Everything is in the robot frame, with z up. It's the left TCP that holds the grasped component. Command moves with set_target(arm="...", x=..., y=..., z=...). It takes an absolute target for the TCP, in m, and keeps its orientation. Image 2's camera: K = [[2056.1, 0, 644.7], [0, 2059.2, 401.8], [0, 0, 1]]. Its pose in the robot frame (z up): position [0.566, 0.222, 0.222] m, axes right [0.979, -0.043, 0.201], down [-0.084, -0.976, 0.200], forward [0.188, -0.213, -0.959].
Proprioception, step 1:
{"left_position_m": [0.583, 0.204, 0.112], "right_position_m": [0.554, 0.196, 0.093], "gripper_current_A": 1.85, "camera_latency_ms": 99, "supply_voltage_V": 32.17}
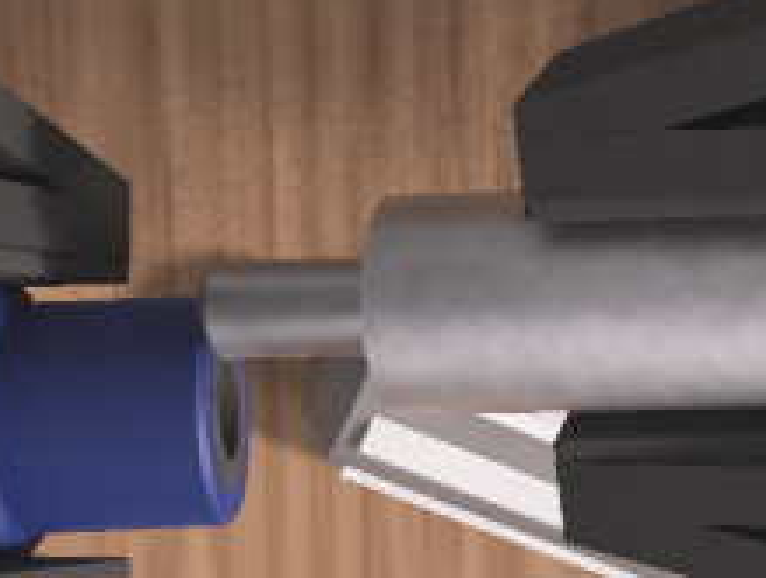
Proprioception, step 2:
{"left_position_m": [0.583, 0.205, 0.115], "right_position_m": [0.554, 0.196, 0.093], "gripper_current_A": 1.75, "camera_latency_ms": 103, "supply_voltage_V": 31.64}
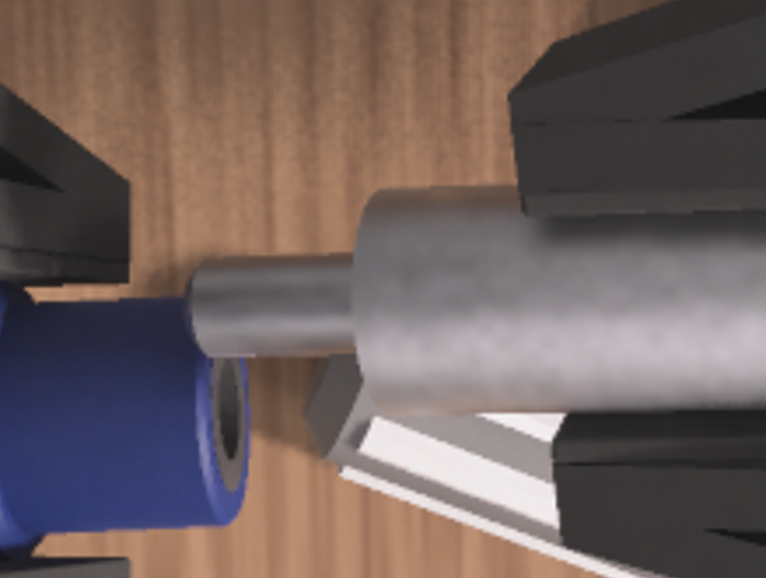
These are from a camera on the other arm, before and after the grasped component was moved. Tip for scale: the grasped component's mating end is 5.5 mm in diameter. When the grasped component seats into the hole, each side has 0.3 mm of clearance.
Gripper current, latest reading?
1.75 A
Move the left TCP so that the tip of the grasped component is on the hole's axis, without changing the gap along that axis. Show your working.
Now at [0.583, 0.205, 0.115]
Move by [0.002, -0.008, -0.008]
x: 0.583 + 0.002 = 0.585
y: 0.205 - 0.008 = 0.197
z: 0.115 - 0.008 = 0.107
So: set_target(arm="left", x=0.585, y=0.197, z=0.107)
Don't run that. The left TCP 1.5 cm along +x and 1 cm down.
set_target(arm="left", x=0.598, y=0.205, z=0.105)
